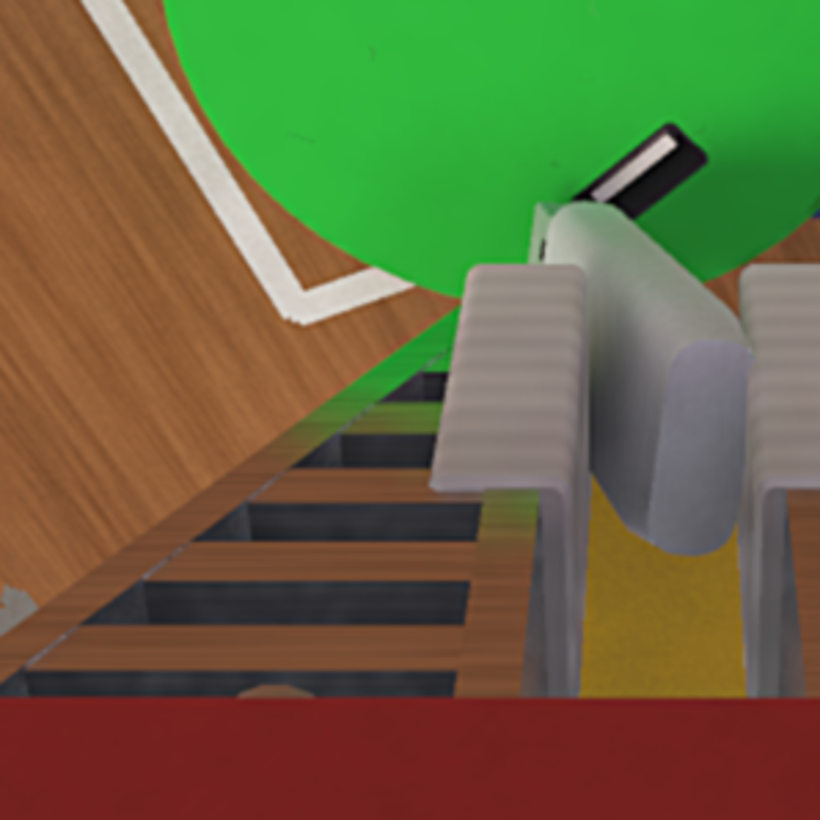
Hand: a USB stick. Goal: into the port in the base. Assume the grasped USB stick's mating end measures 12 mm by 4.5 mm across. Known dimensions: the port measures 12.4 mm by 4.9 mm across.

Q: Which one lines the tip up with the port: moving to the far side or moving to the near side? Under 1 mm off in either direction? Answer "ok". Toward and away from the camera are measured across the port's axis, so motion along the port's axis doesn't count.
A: near side

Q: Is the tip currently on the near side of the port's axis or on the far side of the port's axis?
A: far side

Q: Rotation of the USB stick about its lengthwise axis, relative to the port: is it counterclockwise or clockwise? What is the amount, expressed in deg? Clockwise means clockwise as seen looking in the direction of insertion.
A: counterclockwise, 37°

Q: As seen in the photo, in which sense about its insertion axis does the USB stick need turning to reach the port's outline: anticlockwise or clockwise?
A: clockwise

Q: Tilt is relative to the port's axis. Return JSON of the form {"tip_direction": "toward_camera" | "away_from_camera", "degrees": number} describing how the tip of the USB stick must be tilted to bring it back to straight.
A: {"tip_direction": "toward_camera", "degrees": 22}

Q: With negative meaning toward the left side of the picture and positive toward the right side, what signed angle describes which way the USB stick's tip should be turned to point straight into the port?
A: +14°

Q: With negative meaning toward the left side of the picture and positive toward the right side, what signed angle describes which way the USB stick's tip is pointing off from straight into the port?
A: -14°

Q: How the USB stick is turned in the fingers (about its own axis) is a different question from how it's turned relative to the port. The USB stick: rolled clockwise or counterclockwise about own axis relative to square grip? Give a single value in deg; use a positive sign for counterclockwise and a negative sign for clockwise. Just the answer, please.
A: -8
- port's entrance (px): (639, 180)
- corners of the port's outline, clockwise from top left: (572, 201), (670, 123), (707, 159), (609, 235)
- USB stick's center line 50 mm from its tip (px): (696, 440)
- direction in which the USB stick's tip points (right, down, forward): [-0.25, -0.16, 0.95]
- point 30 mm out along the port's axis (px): (615, 375)
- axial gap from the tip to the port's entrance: 4.2 mm
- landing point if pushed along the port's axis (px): (555, 242)
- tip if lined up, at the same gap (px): (636, 203)
